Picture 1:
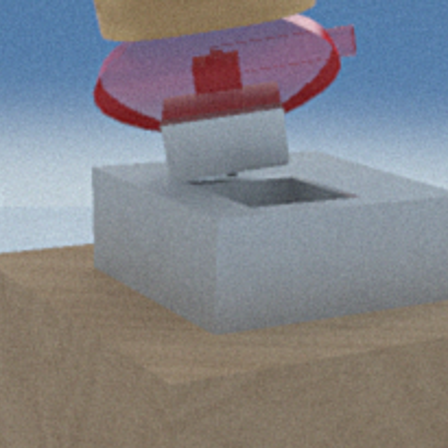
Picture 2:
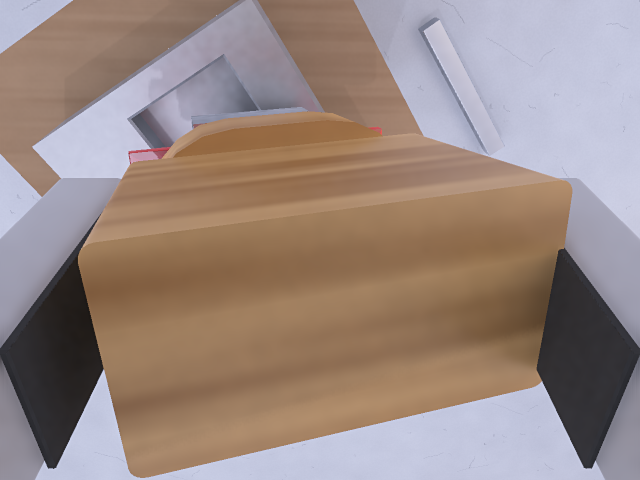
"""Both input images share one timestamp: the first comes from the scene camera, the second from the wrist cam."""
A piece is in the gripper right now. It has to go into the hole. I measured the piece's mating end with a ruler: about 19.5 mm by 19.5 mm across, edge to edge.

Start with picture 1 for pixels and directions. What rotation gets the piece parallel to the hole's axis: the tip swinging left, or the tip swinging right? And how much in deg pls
Left, 10°
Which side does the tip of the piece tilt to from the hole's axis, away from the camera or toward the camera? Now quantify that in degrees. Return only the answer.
Away, 6°
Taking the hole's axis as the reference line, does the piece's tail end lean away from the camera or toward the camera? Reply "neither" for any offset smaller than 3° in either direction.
Toward
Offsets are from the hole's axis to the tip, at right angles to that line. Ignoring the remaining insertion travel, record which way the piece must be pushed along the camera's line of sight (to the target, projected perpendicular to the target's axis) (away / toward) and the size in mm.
Toward, 4.2 mm
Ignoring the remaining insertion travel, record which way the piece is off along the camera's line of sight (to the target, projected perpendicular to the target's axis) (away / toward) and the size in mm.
Away, 4.2 mm
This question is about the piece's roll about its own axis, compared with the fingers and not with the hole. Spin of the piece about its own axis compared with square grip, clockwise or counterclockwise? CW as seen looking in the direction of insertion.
Counterclockwise
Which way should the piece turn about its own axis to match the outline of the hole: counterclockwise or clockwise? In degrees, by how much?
Counterclockwise, 29°
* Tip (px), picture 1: [229, 157]
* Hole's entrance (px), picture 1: [272, 189]
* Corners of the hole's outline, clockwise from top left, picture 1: [189, 182], [290, 174], [358, 196], [251, 206]
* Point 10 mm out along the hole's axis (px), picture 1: [275, 127]
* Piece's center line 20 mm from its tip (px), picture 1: [210, 33]
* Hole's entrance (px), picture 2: [210, 136]
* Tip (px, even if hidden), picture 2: [251, 164]
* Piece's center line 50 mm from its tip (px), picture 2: [326, 283]
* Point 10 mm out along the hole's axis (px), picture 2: [205, 153]
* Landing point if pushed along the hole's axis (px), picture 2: [252, 156]
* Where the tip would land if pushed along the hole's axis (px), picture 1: [228, 183]
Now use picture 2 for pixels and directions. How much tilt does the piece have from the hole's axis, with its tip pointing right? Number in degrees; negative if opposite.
-8
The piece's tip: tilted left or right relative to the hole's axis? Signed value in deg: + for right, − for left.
-8
